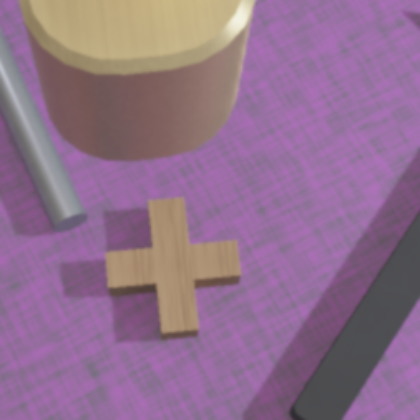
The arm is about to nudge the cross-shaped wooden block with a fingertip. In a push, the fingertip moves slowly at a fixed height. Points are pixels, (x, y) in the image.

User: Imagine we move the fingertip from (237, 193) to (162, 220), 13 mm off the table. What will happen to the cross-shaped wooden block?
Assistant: It slides, and turns counterclockwise by about 25° (seen from above).
